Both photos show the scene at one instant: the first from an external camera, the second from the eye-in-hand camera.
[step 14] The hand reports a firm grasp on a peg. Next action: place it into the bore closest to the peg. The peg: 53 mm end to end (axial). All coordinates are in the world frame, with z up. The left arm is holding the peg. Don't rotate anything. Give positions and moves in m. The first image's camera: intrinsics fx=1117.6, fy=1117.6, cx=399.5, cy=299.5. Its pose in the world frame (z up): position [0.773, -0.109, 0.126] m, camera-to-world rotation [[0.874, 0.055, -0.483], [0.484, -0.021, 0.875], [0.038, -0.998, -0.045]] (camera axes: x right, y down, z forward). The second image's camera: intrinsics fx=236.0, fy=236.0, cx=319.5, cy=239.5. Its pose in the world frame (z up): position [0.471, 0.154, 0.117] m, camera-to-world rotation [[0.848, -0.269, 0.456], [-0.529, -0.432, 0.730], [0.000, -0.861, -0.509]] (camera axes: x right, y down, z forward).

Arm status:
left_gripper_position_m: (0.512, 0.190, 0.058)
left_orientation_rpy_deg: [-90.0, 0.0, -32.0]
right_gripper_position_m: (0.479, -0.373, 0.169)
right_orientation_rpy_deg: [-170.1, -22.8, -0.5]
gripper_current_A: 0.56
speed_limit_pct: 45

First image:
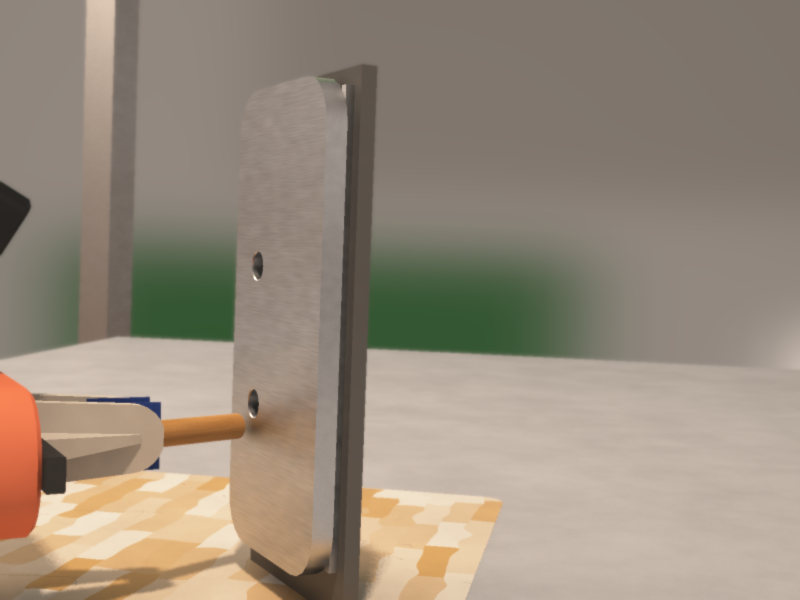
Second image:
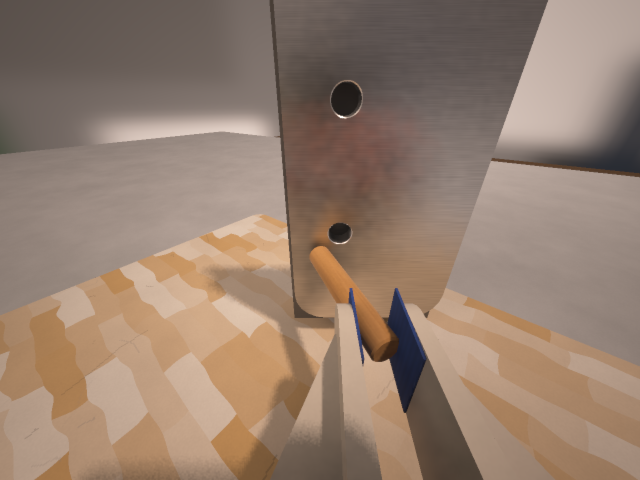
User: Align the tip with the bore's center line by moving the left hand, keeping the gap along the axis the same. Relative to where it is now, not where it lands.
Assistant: (0.008, -0.005, 0.010)

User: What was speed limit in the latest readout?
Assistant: 45%
